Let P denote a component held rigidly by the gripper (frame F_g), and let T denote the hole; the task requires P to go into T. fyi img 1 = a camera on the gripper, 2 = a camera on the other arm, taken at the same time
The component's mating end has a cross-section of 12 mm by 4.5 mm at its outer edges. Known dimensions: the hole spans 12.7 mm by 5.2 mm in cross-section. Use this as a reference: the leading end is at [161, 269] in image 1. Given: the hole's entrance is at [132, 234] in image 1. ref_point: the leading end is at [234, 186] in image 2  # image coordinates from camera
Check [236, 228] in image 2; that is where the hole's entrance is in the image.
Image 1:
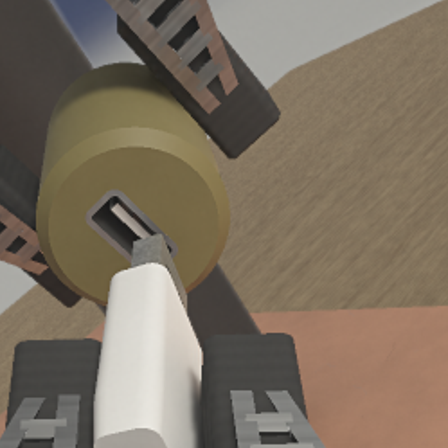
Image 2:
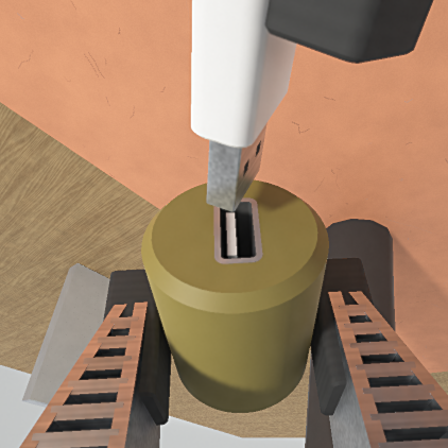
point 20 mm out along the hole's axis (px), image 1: [139, 304]
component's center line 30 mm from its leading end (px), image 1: [153, 411]
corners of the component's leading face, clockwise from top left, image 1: [132, 240], [161, 231], [187, 296], [160, 304]
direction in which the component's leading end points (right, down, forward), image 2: [-0.11, 0.58, 0.80]
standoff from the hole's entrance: 3 mm
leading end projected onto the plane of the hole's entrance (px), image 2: [235, 204]
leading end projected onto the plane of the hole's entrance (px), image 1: [159, 258]
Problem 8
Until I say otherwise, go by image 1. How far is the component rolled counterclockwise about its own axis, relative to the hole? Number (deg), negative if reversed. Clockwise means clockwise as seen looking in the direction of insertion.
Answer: -23
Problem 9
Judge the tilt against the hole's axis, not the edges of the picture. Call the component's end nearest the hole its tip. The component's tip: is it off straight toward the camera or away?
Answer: Toward, by 4°.
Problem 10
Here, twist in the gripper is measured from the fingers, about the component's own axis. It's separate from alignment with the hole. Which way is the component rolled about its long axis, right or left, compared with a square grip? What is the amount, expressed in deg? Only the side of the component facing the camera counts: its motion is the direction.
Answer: left, 19°
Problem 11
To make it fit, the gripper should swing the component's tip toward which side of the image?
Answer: Left
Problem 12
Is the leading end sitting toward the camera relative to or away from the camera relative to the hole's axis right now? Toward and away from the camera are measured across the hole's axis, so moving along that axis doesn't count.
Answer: away
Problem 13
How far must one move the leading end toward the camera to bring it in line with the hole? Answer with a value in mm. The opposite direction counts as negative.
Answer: 5
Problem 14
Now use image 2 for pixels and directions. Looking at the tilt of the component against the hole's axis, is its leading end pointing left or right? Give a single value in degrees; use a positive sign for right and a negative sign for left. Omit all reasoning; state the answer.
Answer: -8
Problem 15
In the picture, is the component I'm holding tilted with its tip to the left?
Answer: Yes
